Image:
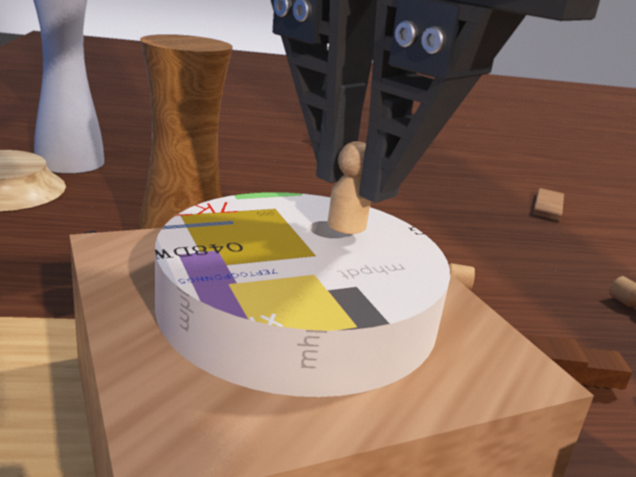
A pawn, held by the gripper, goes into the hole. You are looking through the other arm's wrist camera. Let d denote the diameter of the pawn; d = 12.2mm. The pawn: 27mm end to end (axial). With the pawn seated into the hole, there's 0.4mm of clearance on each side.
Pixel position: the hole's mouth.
(329, 229)
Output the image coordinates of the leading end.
(346, 226)
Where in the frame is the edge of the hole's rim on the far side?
(330, 221)
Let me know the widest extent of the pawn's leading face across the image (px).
36 px
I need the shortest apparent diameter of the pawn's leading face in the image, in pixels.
14 px
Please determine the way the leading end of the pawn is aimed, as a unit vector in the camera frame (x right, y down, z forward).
[-0.12, 0.90, 0.42]
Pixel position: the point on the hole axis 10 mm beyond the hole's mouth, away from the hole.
(333, 200)
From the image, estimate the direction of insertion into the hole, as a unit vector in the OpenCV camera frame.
[-0.11, 0.90, 0.43]
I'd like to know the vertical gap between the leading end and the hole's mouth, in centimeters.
0.35 cm
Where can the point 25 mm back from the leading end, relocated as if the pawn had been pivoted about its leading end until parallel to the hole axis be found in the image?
(357, 148)
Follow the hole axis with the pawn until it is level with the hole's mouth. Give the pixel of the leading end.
(345, 236)
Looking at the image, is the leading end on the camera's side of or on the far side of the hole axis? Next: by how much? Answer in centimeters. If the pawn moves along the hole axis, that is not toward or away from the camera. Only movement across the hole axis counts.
camera's side, 0.35 cm
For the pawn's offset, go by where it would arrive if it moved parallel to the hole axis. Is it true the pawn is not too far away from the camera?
Yes
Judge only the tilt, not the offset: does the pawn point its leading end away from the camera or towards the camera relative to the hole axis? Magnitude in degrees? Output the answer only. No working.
towards, 1 degree
